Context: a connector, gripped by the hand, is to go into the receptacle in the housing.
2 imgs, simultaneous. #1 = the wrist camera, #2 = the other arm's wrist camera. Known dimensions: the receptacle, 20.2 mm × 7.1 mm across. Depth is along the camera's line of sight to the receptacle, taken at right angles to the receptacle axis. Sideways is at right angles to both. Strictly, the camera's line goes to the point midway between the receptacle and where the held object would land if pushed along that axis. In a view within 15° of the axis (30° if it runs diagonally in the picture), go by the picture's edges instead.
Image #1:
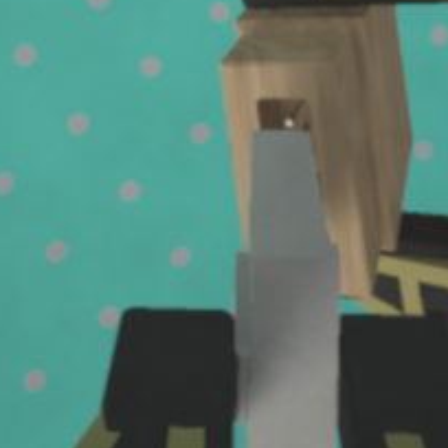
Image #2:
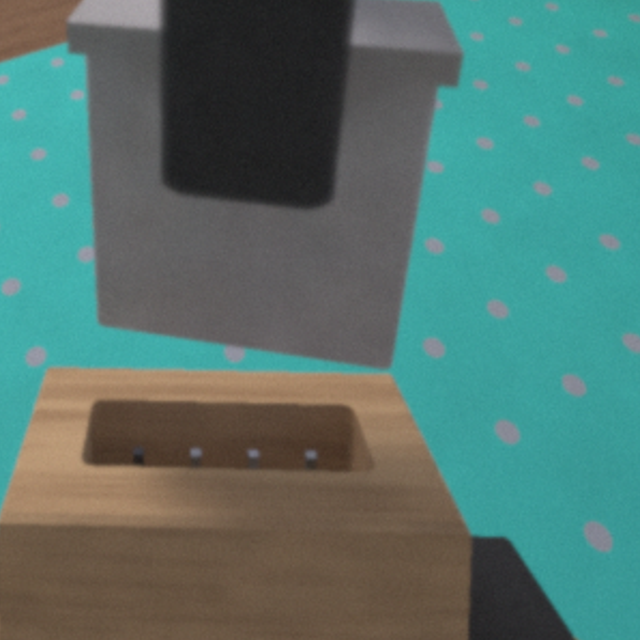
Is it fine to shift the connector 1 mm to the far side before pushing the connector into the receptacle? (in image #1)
Not yet. Swing the connector's back end 16.0° left and 9.4° to the far side, pivoting on its leading end. Twist it 9.2° counterclockwise, as seen from its back end. Then make that move, and guide it straight in.
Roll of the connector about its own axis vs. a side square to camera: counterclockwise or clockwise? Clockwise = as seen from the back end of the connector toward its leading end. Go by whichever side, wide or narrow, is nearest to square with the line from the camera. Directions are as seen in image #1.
Clockwise
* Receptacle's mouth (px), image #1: (292, 178)
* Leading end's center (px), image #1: (277, 217)
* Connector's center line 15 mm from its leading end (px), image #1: (286, 316)
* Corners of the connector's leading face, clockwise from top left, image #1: (250, 128), (309, 129), (304, 306), (245, 304)
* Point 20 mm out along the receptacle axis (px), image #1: (243, 292)
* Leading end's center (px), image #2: (242, 311)
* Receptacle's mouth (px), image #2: (225, 433)
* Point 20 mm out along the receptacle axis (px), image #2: (229, 162)
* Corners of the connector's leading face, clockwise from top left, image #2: (118, 259), (382, 295), (392, 374), (94, 328)
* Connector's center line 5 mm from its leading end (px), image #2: (245, 255)
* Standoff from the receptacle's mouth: 10 mm
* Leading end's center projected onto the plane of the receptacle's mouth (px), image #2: (240, 441)
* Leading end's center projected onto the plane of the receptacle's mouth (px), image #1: (297, 170)
